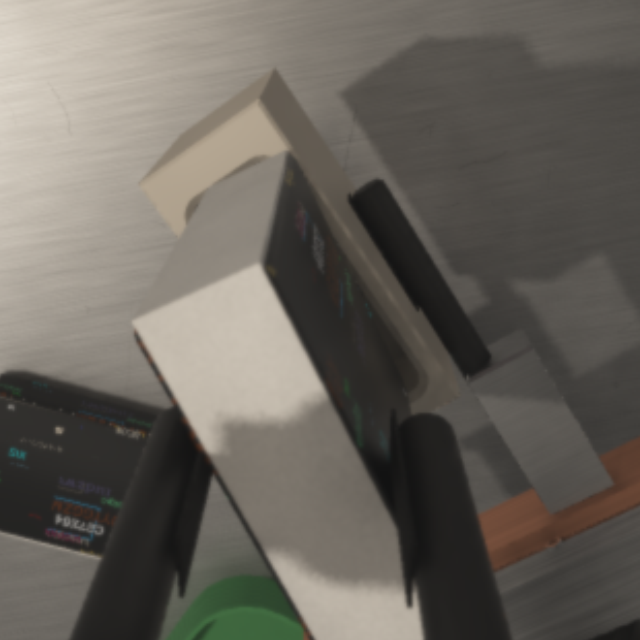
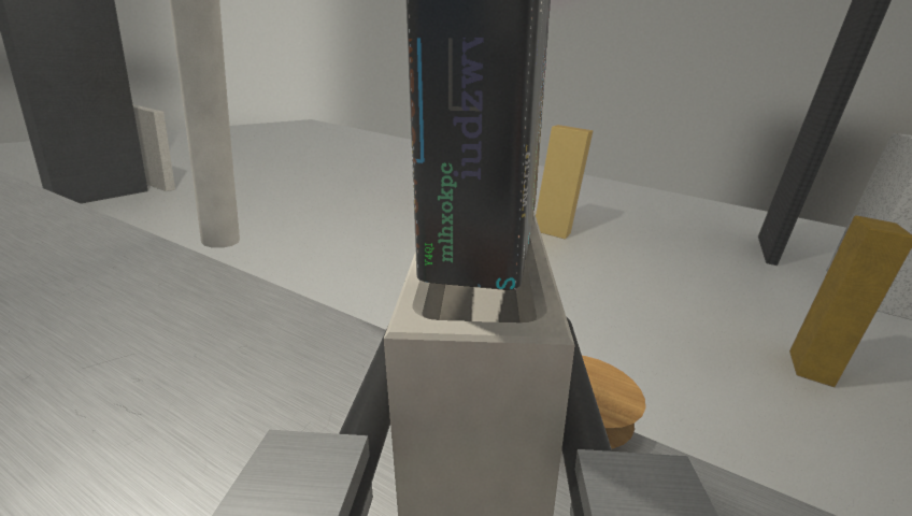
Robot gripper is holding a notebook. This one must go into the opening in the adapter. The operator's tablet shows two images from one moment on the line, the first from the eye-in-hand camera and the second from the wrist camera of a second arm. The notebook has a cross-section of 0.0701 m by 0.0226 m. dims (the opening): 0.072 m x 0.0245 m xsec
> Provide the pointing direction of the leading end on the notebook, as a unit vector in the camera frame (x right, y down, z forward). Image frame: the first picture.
[0.08, -0.35, 0.93]
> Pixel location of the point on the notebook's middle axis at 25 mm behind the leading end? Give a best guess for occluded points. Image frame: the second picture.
[491, 137]
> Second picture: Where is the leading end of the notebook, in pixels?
[489, 230]
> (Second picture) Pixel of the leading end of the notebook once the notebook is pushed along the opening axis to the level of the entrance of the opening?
[488, 245]
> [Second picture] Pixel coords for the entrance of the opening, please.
[481, 247]
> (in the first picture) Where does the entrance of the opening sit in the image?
[309, 301]
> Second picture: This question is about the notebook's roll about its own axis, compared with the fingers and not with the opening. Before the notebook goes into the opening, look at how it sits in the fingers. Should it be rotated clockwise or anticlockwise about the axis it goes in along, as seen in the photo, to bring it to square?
It should be rotated clockwise.
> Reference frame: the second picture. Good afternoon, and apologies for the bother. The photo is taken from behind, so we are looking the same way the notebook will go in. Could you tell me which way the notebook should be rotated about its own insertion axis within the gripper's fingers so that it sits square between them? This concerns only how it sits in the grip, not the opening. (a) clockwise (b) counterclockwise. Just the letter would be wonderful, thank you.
a
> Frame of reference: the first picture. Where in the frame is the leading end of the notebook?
[311, 296]
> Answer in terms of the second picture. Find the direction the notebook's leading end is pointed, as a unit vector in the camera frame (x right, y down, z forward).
[0.00, 0.92, 0.40]
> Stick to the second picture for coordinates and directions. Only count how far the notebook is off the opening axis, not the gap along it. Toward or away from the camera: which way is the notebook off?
Away from the camera
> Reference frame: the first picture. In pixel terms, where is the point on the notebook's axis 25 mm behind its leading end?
[309, 335]
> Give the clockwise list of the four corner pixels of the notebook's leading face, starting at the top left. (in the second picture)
[471, 194], [536, 198], [520, 292], [412, 281]
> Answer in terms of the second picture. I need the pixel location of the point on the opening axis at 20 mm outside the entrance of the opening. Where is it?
[482, 176]
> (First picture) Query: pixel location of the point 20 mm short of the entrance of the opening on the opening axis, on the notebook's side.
[308, 332]
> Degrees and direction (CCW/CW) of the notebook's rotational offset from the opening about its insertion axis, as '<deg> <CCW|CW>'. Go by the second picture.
8.3 CW
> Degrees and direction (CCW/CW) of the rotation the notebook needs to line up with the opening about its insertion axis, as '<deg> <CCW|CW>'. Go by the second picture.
8.3 CCW
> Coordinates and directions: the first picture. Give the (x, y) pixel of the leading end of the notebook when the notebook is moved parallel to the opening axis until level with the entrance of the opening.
[311, 290]
